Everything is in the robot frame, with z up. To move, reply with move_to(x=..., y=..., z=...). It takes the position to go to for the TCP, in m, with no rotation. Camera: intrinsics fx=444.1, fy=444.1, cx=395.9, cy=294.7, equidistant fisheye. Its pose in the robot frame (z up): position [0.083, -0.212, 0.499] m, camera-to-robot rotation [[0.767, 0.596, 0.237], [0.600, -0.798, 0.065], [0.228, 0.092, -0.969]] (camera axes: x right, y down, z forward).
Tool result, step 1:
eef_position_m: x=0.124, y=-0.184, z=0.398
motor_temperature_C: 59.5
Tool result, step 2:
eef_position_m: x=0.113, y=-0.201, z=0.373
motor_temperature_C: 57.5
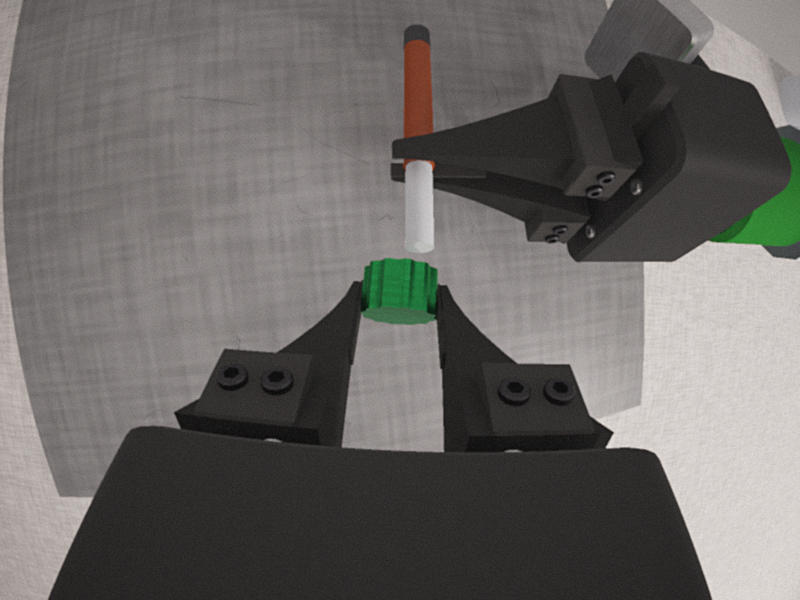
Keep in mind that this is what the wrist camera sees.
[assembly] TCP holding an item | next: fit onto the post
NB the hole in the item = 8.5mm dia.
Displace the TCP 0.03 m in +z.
move_to(x=0.113, y=-0.201, z=0.403)
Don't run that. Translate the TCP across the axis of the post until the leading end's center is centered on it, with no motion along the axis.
move_to(x=0.117, y=-0.198, z=0.374)
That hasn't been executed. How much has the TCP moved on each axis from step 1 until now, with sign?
x=-0.011, y=-0.017, z=-0.025
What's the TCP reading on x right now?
0.113
